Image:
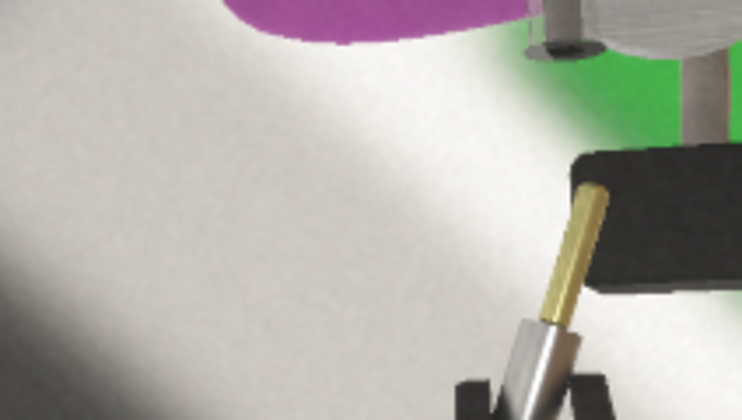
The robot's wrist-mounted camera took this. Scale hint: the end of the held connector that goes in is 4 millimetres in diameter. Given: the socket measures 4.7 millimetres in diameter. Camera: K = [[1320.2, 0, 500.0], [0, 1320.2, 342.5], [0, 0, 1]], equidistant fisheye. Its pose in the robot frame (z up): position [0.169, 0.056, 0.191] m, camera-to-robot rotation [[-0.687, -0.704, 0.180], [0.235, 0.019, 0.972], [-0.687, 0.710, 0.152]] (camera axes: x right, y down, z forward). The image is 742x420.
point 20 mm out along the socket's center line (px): x=577, y=211
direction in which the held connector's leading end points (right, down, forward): [0.29, -0.96, 0.03]

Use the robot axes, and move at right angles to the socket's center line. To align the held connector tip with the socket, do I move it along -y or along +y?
-y
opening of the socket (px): x=565, y=50

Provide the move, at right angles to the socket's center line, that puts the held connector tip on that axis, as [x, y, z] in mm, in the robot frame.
[1.4, -2.2, 1.6]

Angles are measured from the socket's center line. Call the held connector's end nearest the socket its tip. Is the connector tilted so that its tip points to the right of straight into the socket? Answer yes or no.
yes

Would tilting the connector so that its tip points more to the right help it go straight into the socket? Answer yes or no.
no
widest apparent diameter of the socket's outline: 38 px
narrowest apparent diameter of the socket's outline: 9 px
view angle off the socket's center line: 76°
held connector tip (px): x=595, y=186
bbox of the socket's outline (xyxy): [546, 45, 584, 55]

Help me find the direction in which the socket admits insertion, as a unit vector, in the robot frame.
[0.75, 0.00, -0.66]
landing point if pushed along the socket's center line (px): x=585, y=53

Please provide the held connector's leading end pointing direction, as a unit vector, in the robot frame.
[0.48, 0.08, -0.87]
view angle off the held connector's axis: 81°
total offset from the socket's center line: 3.0 mm
